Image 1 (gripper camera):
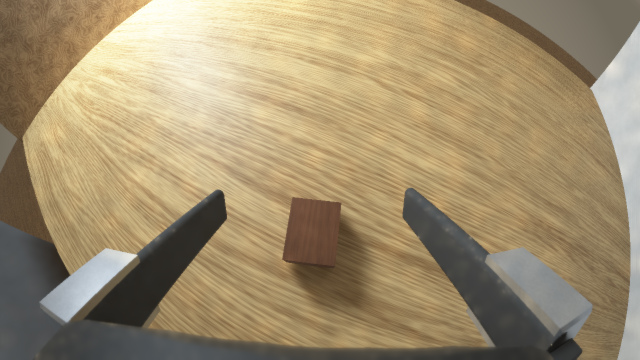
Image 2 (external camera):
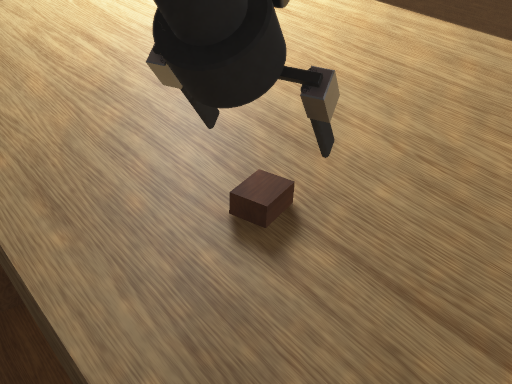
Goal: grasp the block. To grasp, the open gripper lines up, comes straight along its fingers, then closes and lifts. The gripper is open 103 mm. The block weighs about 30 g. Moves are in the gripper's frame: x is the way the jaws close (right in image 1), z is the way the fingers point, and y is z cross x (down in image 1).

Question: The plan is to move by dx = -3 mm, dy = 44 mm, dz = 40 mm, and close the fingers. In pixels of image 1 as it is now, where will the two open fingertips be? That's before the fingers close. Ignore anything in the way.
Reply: (248, 239) and (377, 238)

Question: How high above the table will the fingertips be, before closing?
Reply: 22 mm

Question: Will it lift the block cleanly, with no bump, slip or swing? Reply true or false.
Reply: true

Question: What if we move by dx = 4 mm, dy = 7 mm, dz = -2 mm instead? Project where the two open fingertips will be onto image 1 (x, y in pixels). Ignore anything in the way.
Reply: (231, 218) and (409, 216)

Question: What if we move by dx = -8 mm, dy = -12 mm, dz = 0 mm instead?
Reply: (211, 186) and (392, 184)
